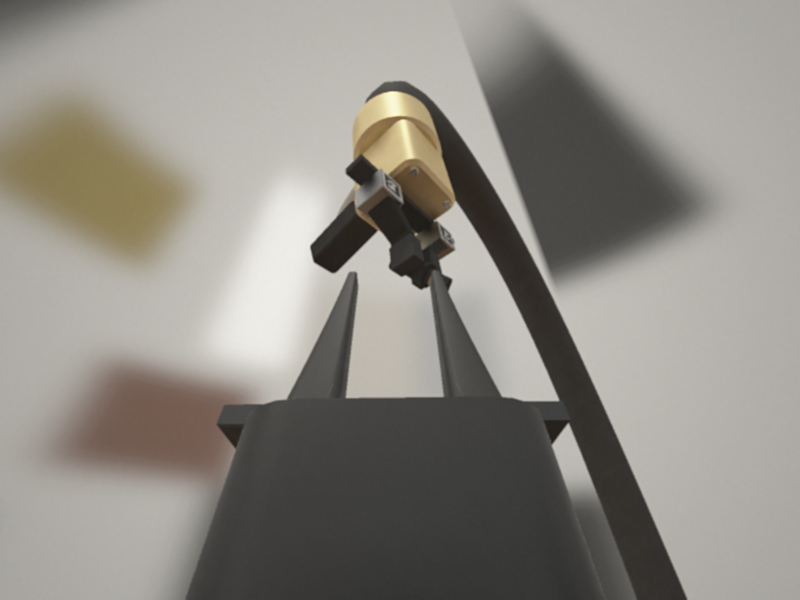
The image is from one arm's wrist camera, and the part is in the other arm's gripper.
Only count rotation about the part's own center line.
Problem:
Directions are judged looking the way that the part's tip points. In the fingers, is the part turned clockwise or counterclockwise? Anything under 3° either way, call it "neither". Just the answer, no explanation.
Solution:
Clockwise
